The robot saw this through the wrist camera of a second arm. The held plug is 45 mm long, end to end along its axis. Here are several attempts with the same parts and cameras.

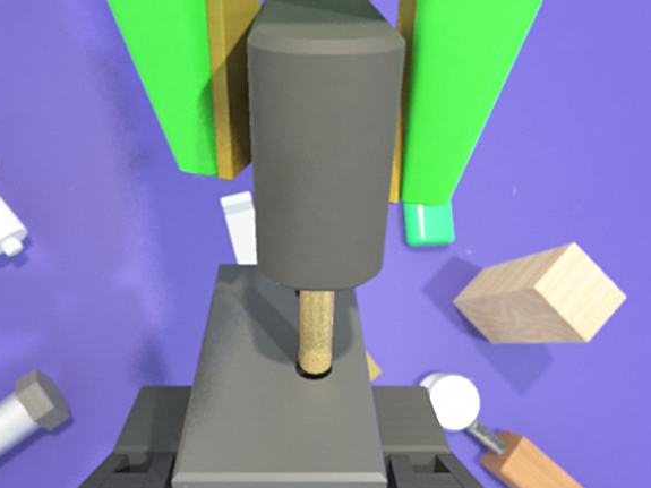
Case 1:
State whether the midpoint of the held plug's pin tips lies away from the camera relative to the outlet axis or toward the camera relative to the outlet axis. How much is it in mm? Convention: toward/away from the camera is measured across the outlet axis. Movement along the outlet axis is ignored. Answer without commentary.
0 mm
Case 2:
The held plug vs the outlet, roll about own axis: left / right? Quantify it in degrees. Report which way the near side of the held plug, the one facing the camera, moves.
0°
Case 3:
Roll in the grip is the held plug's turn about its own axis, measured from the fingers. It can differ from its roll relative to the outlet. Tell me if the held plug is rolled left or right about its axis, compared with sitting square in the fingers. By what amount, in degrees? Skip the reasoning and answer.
Right, 19°
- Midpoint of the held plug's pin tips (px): (313, 324)
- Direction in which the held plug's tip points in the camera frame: [0.00, 0.85, 0.53]
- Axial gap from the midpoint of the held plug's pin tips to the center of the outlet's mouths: 0 mm

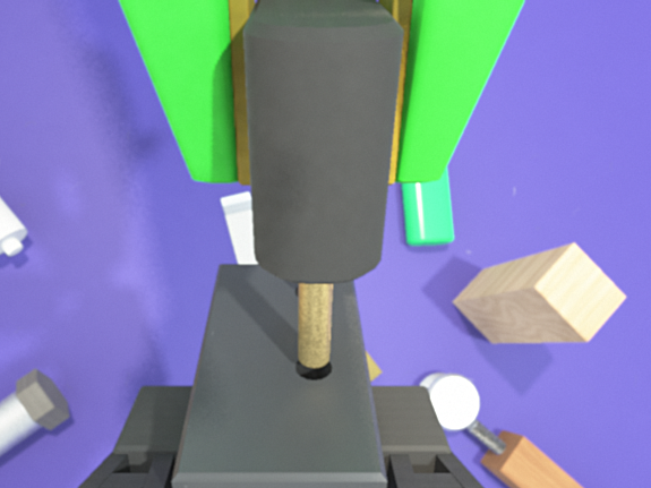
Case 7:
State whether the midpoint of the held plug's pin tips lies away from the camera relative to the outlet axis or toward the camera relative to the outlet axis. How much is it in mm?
0 mm
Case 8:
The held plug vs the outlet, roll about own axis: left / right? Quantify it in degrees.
0°
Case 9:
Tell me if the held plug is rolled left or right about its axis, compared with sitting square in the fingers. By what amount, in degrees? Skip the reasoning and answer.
0°
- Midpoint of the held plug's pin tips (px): (312, 318)
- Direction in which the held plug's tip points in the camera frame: [0.00, 0.84, 0.54]
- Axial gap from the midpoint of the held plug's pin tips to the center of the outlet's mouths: 1 mm

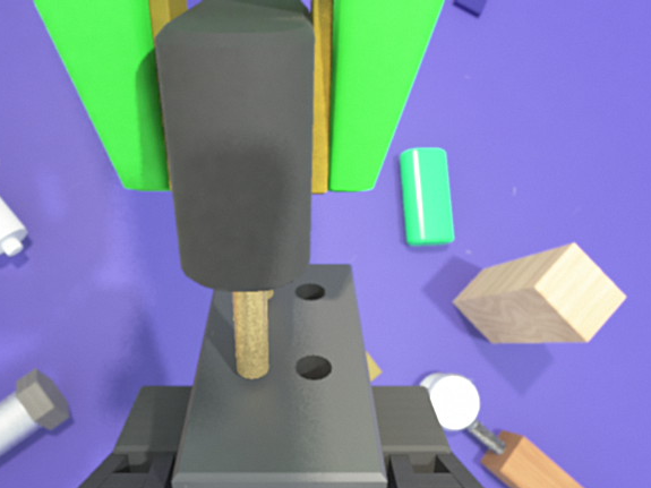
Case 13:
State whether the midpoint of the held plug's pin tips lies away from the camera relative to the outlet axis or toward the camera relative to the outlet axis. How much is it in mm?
Toward, 1 mm
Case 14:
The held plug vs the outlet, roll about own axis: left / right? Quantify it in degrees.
0°
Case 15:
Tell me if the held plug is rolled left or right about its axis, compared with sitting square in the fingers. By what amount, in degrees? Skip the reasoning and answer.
0°
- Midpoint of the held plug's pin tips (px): (256, 329)
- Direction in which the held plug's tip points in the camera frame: [0.00, 0.86, 0.51]
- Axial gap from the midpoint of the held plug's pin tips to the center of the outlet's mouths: 0 mm

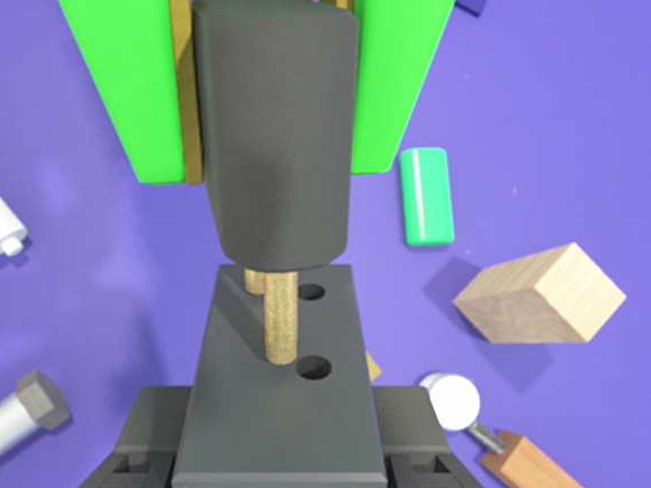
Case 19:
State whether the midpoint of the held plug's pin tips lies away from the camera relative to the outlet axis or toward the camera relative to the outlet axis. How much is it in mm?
0 mm
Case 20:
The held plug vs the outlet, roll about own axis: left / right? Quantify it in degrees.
Right, 13°
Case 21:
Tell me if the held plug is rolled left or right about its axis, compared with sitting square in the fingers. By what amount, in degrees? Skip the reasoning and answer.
Right, 5°
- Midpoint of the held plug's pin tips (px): (269, 320)
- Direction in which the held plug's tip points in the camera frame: [0.00, 0.87, 0.49]
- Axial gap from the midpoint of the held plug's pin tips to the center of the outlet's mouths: 1 mm

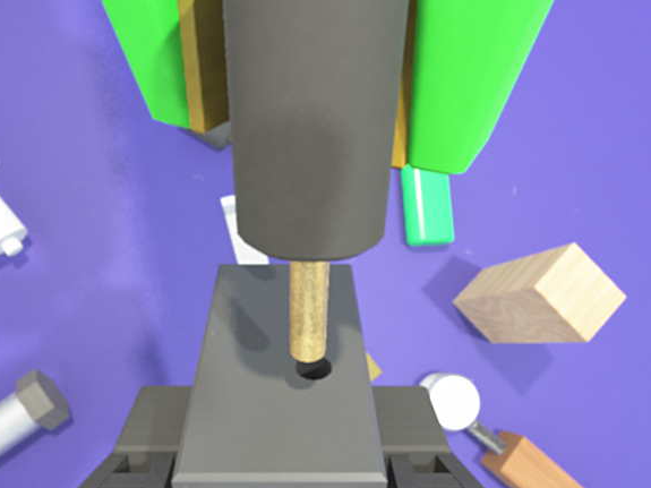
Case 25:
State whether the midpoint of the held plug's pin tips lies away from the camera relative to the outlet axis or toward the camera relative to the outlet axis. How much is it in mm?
Toward, 7 mm
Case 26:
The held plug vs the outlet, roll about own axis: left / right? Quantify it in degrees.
Left, 1°
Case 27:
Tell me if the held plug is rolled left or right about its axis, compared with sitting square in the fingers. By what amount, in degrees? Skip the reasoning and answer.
Right, 27°
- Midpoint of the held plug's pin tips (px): (307, 308)
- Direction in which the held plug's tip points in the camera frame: [0.00, 0.84, 0.54]
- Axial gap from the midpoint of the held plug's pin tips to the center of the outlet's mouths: 8 mm

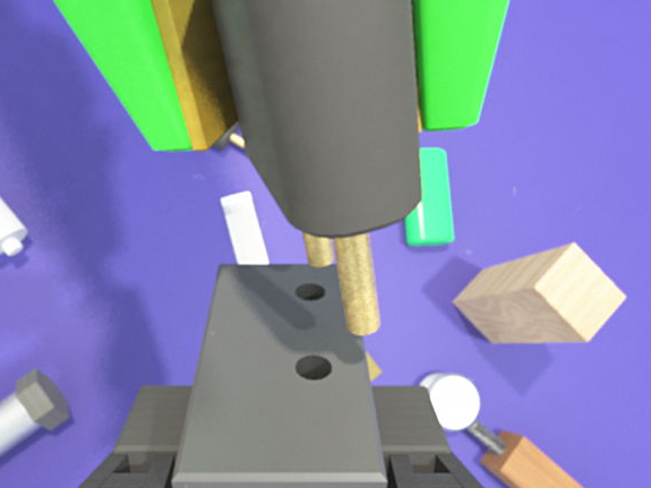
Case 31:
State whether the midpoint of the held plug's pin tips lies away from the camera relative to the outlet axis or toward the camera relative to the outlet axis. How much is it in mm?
Toward, 2 mm
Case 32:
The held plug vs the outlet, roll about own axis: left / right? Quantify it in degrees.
Right, 15°
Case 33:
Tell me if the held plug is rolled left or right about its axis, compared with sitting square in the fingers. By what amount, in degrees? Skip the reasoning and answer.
Right, 31°
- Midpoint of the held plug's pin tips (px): (340, 291)
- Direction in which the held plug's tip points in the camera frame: [0.18, 0.84, 0.52]
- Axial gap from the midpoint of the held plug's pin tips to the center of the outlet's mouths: 8 mm

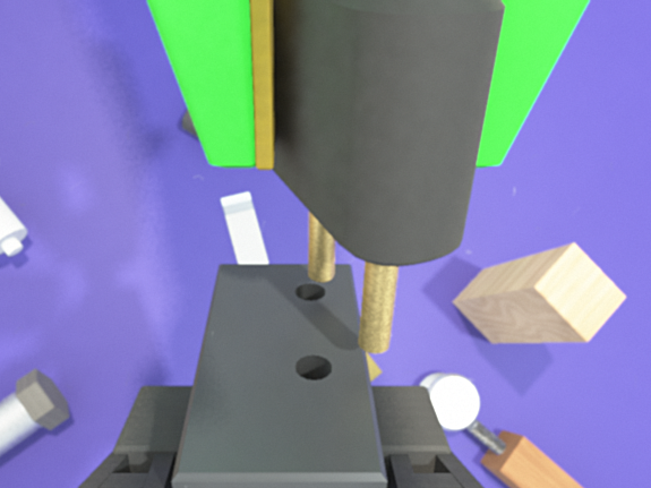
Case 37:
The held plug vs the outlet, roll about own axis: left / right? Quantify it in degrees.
Right, 21°
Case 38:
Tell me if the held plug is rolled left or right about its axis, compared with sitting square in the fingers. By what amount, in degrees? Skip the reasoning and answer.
Right, 21°
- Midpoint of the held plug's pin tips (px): (345, 308)
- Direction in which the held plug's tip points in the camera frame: [0.00, 0.84, 0.54]
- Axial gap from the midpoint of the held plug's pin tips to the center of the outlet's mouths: 4 mm

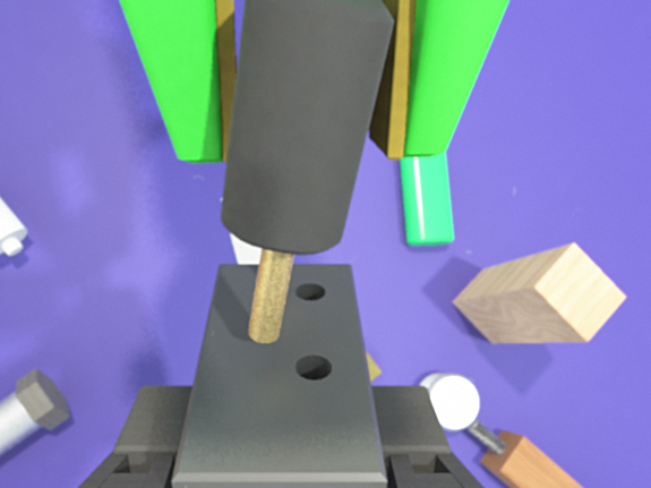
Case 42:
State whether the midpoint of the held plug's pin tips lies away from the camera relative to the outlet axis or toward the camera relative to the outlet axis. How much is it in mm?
Away, 3 mm
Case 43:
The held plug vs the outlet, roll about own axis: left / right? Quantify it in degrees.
Left, 5°
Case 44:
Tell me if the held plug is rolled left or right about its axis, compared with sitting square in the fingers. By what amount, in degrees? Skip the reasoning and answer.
Left, 11°
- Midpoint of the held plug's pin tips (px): (271, 300)
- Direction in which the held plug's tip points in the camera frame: [-0.17, 0.85, 0.50]
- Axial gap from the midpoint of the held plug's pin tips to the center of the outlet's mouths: 3 mm
